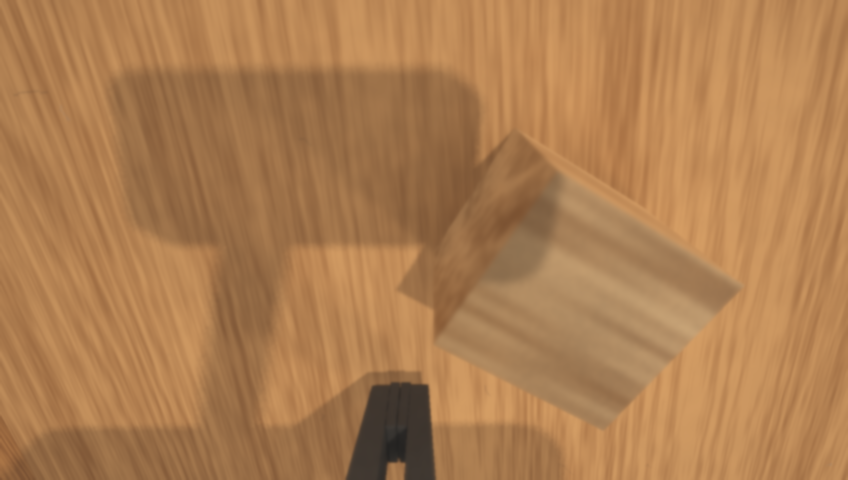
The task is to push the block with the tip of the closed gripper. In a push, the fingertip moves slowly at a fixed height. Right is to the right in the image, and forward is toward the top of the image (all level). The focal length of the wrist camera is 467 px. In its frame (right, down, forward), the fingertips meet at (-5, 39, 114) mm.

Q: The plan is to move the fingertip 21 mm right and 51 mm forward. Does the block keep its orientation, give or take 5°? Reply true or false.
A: false

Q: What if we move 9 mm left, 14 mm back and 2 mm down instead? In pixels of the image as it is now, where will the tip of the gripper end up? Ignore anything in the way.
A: (367, 436)

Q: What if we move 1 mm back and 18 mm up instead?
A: (396, 463)

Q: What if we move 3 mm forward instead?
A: (403, 389)
